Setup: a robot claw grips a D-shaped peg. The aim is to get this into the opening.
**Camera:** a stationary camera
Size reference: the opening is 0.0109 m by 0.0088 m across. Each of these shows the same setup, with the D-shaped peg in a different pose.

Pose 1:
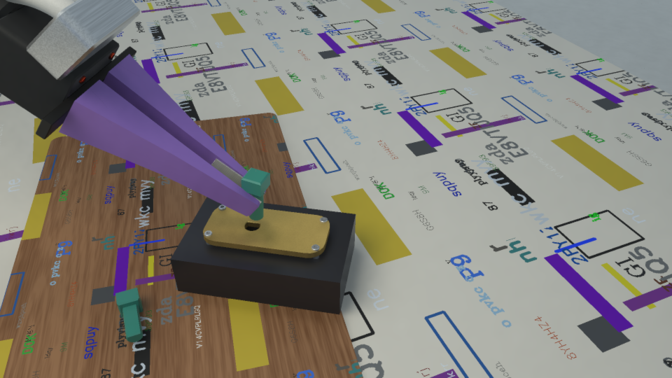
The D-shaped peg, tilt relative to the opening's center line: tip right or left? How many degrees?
4° left
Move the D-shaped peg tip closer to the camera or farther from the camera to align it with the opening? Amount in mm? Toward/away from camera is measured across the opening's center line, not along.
1.7 mm closer
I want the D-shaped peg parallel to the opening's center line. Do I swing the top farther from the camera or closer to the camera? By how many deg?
3° farther
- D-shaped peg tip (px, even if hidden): [256, 216]

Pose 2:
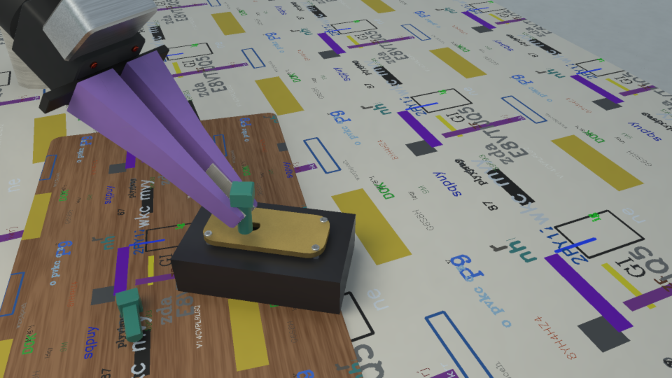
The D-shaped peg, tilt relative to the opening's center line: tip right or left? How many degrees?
2° left
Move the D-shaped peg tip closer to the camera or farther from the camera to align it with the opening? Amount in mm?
12.0 mm farther
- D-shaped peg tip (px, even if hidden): [245, 230]

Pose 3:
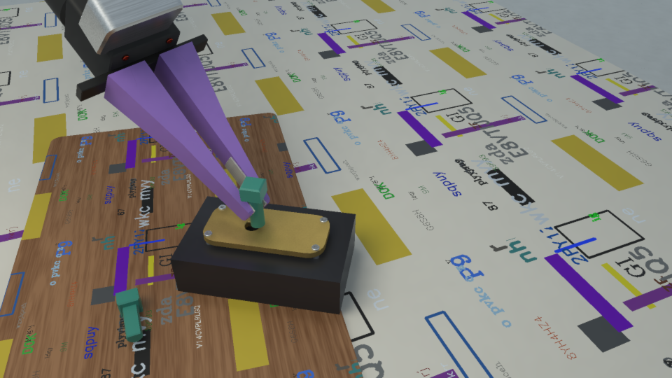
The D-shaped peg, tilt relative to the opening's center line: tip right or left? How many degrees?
1° right
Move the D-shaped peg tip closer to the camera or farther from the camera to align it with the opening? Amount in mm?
1.9 mm farther
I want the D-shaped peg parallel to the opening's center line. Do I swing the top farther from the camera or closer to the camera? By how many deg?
2° farther
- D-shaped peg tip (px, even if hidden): [258, 224]

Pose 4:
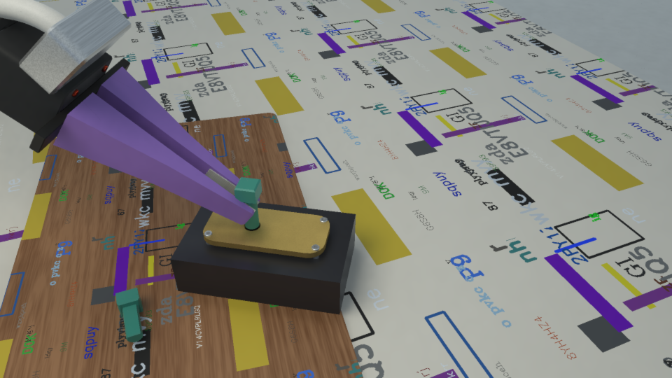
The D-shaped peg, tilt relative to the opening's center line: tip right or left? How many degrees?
0°
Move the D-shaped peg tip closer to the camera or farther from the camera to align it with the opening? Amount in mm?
0.0 mm
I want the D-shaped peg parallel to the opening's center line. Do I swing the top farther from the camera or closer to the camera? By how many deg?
0°
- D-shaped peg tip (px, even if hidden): [252, 225]

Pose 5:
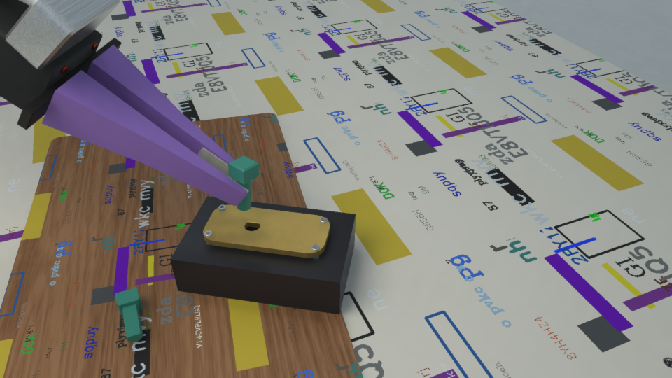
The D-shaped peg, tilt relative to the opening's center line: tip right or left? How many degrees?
5° left
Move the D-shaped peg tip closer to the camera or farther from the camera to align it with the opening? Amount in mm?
4.0 mm closer
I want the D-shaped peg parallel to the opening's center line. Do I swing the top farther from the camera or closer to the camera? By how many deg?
2° closer
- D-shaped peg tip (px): [244, 207]

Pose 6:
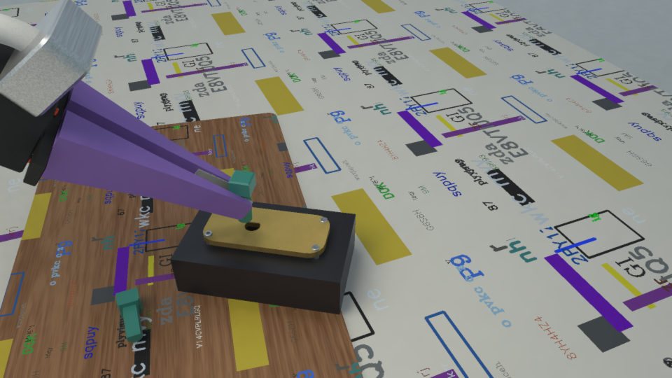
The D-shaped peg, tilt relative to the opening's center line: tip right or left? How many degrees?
2° left
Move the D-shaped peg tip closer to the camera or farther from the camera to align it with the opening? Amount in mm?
1.0 mm farther
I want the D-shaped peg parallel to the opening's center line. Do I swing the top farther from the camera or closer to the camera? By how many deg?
1° farther
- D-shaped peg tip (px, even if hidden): [245, 218]

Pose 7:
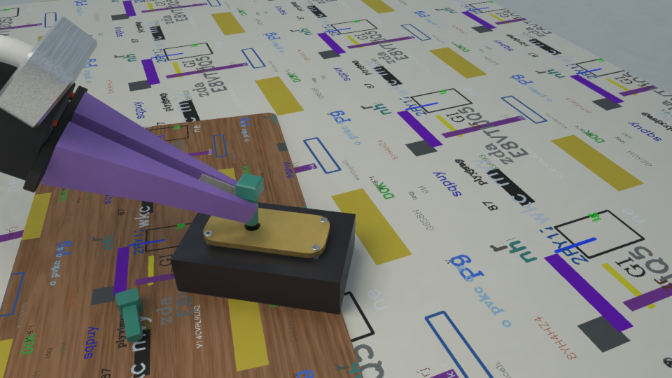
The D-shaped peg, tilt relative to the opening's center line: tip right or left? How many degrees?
3° left
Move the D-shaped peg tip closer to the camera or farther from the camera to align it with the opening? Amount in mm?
0.1 mm closer
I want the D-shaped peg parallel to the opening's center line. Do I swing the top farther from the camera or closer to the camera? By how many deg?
1° farther
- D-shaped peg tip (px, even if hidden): [251, 221]

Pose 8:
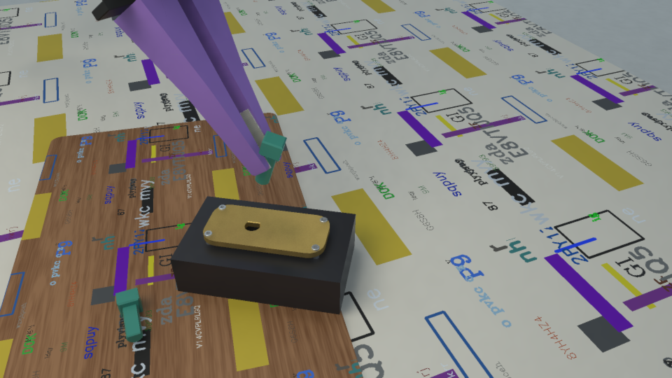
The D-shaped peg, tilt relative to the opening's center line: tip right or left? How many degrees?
17° left
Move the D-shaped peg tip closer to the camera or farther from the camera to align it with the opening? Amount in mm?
12.3 mm closer
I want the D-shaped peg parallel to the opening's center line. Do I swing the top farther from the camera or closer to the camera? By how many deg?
6° farther
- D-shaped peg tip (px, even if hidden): [261, 180]
